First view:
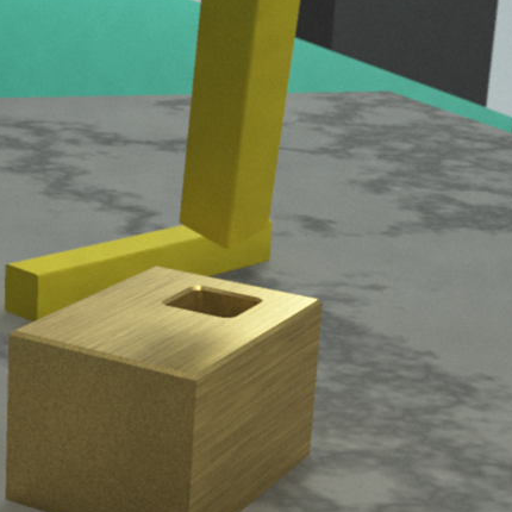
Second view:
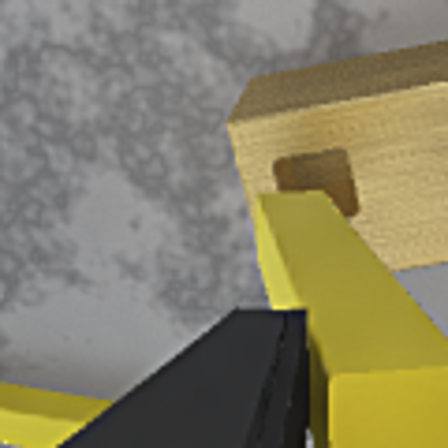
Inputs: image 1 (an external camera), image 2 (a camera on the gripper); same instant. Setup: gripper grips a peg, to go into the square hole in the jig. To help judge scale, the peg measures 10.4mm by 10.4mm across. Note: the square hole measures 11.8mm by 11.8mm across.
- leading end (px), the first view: (223, 223)
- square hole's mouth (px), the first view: (212, 301)
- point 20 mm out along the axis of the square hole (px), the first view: (220, 176)
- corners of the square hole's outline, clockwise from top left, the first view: (161, 303), (196, 285), (262, 299), (229, 318)
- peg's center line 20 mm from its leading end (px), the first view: (237, 110)
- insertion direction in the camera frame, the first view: [-0.04, 0.96, 0.27]
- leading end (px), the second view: (291, 225)
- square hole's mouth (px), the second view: (317, 189)
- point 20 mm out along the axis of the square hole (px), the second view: (305, 245)
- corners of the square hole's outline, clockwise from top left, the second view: (273, 161), (346, 149), (361, 216), (290, 228)
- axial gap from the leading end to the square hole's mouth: 11.9 mm
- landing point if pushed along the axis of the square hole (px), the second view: (299, 194)
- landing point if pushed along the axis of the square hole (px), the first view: (219, 296)

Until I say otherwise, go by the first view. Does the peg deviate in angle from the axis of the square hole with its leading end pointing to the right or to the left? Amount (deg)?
3 deg left

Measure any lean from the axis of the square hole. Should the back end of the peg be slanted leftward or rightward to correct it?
It should be slanted leftward.

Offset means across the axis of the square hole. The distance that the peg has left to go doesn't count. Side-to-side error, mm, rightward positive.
1.0 mm

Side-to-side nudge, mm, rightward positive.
-1.0 mm

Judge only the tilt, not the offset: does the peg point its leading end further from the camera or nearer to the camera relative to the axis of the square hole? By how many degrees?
18 deg further

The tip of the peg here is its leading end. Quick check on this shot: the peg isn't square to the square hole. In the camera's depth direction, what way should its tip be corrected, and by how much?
Toward the camera, 18°

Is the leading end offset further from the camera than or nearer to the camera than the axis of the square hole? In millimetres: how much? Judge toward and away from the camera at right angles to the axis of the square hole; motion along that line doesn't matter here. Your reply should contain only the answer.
2.8 mm further

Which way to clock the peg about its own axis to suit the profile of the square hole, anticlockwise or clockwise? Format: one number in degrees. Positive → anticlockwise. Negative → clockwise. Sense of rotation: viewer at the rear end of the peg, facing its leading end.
13

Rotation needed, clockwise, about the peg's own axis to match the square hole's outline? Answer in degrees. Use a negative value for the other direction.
-13
